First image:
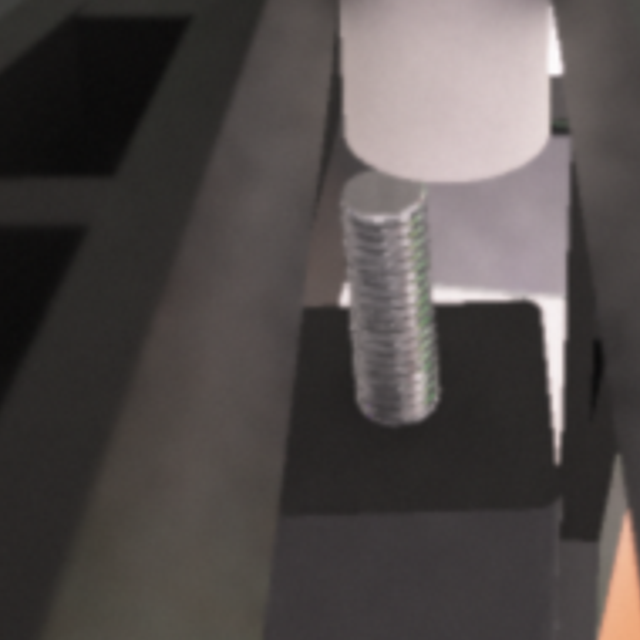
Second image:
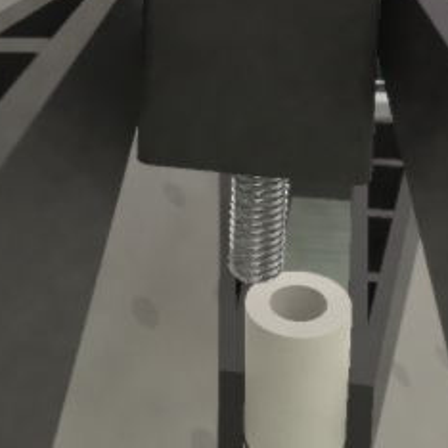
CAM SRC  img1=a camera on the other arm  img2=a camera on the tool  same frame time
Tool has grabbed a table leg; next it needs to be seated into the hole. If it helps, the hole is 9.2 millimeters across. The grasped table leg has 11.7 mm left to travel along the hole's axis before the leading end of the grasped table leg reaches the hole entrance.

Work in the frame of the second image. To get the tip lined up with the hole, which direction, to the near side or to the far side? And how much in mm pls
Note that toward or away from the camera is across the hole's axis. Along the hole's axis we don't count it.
Far side, 8.3 mm
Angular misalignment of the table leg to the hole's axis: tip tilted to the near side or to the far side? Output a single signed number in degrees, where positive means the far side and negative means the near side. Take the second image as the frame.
2
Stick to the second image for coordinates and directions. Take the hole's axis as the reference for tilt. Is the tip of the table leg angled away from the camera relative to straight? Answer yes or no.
yes
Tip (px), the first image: (382, 191)
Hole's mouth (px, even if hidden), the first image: (446, 127)
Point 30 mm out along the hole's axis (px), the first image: (450, 419)
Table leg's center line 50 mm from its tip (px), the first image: (413, 598)
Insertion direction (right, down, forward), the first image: [-0.02, -0.92, -0.40]
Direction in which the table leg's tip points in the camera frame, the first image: [-0.06, -0.90, -0.42]
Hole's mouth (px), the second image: (298, 302)
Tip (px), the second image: (255, 268)
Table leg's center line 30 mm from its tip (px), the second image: (264, 79)
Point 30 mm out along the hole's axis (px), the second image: (302, 129)
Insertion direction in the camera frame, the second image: [0.00, 0.95, 0.30]
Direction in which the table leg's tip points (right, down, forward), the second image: [-0.03, 0.94, 0.33]
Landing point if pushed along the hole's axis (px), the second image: (255, 335)
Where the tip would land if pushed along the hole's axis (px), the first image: (379, 76)
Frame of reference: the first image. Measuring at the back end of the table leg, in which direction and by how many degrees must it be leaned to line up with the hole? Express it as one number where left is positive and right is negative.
+2°
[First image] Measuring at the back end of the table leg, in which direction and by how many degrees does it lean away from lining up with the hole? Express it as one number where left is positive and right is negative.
-2°
